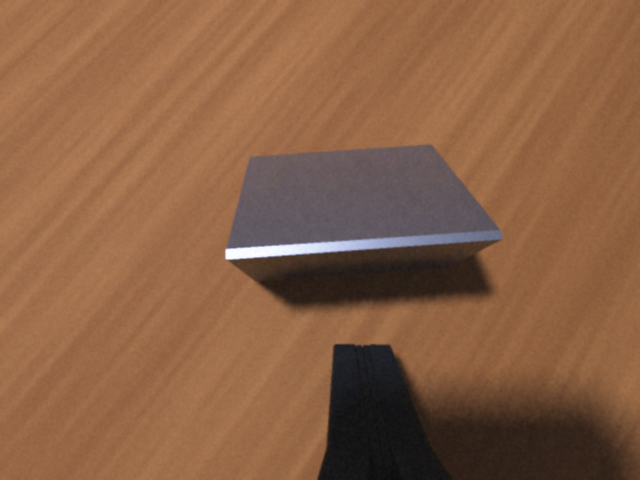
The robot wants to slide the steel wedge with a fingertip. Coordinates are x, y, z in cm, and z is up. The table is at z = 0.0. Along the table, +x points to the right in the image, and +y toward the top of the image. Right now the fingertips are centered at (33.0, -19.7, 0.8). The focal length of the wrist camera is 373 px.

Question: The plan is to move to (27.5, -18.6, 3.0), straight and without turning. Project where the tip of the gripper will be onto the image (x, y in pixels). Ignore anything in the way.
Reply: (98, 336)

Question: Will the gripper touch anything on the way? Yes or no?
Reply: No

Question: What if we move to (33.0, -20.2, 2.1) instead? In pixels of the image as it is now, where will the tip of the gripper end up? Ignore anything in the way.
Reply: (367, 412)

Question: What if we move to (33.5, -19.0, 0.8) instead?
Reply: (379, 350)
